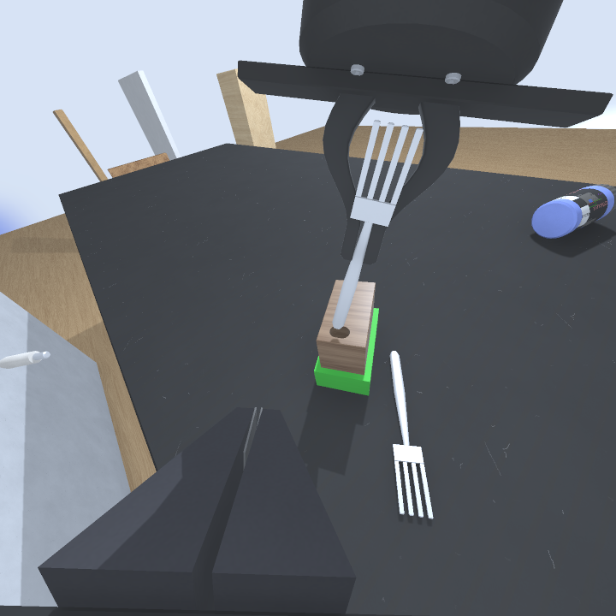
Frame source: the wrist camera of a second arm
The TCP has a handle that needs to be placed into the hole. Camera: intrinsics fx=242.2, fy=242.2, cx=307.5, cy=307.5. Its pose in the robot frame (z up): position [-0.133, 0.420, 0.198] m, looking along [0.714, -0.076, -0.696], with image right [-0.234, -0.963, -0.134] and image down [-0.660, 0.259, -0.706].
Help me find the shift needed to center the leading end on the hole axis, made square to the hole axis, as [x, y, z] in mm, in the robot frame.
[0.5, -1.9, 0.0]
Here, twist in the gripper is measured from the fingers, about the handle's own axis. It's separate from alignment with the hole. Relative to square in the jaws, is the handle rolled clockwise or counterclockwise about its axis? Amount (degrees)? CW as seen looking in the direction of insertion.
0 degrees
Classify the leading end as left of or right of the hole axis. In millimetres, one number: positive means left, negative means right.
2
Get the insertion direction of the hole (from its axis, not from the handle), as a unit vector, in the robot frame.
[0.00, 0.00, -1.00]
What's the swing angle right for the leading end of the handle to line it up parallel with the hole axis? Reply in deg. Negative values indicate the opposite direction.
14
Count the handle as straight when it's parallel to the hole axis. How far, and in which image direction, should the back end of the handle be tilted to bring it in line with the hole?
14° to the left
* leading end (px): [336, 327]
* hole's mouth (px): [339, 331]
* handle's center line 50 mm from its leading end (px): [354, 270]
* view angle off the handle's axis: 43 degrees
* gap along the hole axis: 6 mm
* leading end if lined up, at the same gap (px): [339, 326]
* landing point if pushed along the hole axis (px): [337, 333]
